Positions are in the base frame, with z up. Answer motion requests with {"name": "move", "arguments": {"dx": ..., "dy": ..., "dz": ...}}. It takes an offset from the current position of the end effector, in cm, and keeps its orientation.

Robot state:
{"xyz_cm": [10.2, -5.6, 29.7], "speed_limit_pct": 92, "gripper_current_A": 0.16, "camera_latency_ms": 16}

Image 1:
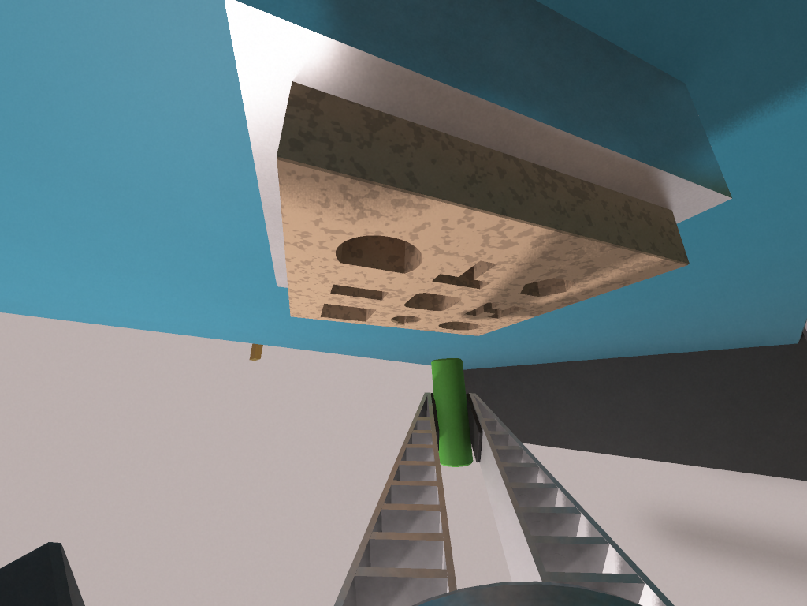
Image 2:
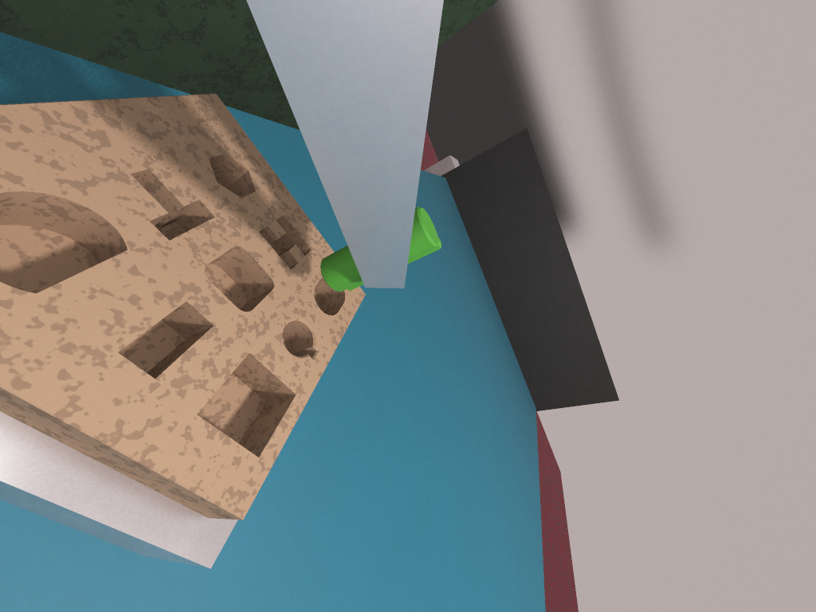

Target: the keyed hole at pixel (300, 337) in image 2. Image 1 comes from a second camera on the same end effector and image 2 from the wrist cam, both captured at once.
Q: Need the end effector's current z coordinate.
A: 29.7
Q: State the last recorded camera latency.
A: 16 ms
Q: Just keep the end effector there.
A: {"name": "move", "arguments": {"dx": 0.0, "dy": 0.0, "dz": 0.0}}
